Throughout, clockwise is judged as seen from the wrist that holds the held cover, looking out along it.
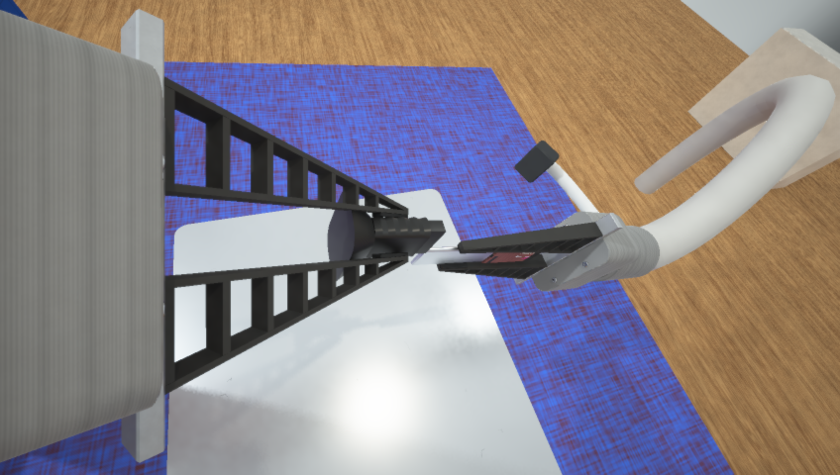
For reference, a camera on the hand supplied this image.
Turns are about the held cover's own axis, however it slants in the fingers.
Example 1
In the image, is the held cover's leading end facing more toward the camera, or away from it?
away
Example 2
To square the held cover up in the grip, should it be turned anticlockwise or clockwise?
clockwise
